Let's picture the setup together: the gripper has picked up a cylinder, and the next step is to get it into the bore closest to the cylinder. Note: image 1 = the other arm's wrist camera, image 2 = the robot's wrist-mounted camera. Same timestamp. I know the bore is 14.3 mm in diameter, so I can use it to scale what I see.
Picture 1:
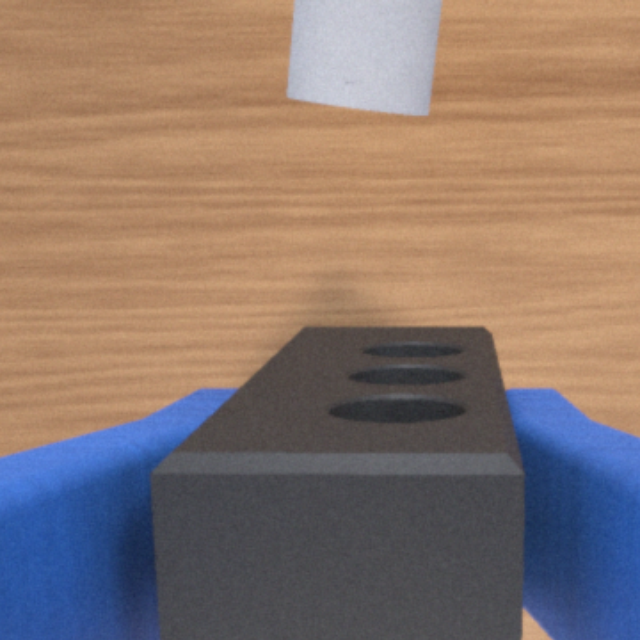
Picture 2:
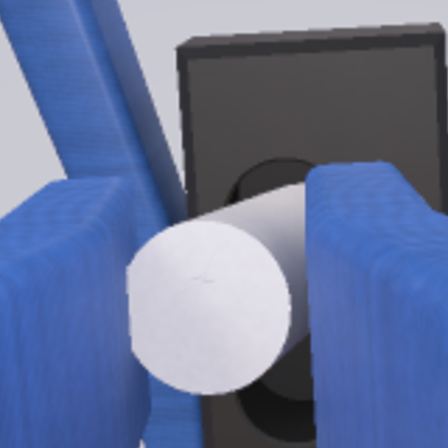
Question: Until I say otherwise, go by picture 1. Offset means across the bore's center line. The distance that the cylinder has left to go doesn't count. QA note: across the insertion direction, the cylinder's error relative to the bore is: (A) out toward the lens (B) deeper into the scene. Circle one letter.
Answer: A
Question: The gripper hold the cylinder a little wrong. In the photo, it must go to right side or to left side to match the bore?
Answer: Right side
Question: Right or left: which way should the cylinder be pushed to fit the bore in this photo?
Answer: It should be pushed to the right.
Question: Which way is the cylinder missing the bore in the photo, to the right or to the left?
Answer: It's missing it to the left.
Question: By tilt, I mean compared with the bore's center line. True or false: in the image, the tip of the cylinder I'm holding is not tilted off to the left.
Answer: False
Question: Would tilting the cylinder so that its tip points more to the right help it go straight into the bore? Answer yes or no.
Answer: yes
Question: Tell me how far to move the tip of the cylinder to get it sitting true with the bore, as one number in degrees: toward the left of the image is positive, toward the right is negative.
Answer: -7°
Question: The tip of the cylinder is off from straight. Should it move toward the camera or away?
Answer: toward
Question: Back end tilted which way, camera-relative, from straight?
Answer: Toward the camera.
